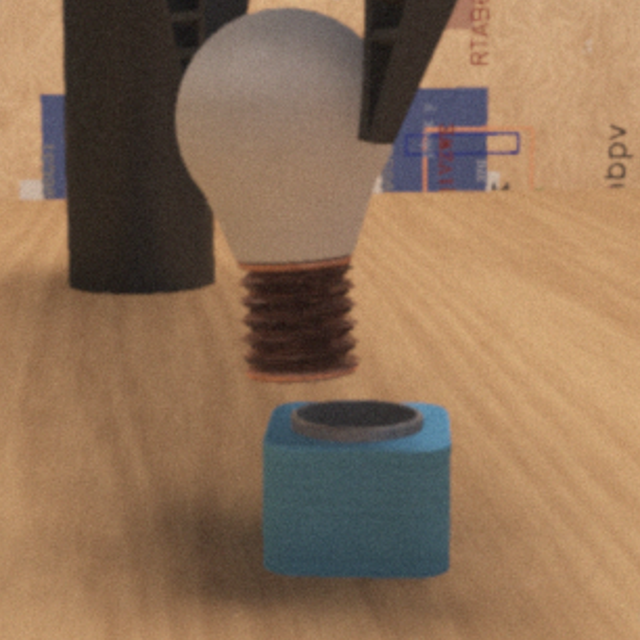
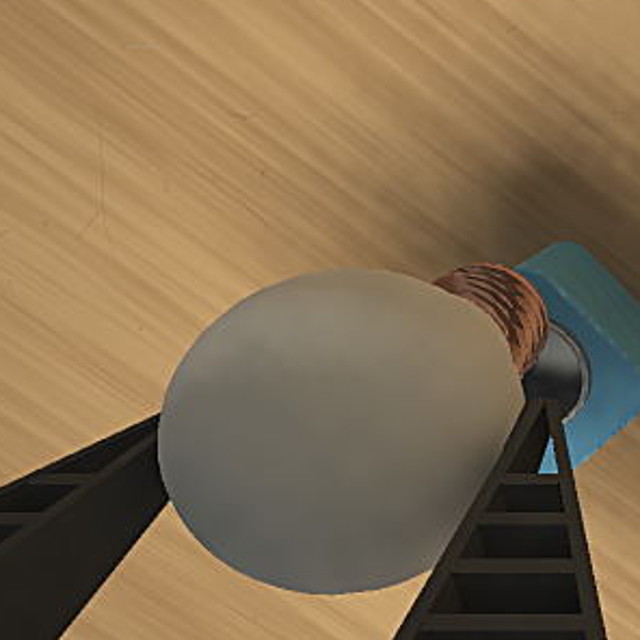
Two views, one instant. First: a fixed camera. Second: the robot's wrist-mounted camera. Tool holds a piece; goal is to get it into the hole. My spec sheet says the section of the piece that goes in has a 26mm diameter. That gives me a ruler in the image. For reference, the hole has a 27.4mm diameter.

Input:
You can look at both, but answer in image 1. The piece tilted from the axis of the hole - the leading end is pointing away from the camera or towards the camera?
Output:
towards
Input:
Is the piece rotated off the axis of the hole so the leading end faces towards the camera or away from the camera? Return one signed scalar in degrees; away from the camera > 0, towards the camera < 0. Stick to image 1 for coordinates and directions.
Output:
-2.1
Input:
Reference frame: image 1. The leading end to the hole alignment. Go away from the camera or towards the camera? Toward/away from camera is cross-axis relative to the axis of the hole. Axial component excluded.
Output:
away
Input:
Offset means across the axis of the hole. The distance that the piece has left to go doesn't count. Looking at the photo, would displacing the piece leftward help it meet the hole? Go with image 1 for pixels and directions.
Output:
No
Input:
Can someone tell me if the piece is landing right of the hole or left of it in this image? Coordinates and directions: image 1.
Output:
It's landing left of it.
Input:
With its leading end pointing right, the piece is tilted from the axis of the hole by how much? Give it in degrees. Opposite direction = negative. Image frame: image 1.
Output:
+3.4
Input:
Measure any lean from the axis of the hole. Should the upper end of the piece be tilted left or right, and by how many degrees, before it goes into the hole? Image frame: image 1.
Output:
Right, 3.4 degrees
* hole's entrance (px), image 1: (356, 413)
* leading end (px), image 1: (302, 373)
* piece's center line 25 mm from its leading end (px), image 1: (294, 259)
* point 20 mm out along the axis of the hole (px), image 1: (356, 327)
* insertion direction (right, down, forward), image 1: [0.02, 0.98, 0.20]
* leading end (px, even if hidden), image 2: (491, 319)
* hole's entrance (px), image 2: (525, 376)
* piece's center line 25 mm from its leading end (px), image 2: (443, 358)
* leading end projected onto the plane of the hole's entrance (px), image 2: (513, 302)
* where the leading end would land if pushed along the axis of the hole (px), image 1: (302, 427)
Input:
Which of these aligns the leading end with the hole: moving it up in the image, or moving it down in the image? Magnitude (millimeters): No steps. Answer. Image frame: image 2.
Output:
18 mm down
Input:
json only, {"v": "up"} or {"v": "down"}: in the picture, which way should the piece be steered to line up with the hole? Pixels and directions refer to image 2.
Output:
{"v": "down"}
